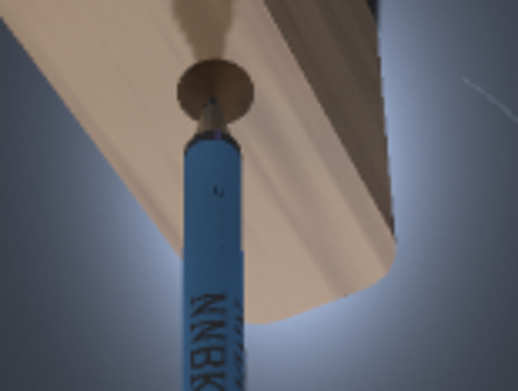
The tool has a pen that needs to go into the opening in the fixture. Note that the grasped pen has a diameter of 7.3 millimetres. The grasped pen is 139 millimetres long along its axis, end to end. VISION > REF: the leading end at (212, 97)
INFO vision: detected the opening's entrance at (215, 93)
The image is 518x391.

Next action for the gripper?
It's lined up and straight, so slide it straight in.
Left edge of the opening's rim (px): (176, 93)
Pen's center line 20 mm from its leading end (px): (212, 207)
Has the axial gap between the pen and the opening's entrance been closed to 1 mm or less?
Yes
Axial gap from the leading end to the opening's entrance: 0 mm
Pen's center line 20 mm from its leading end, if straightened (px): (212, 207)
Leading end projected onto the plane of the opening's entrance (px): (212, 96)
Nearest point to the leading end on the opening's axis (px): (215, 94)
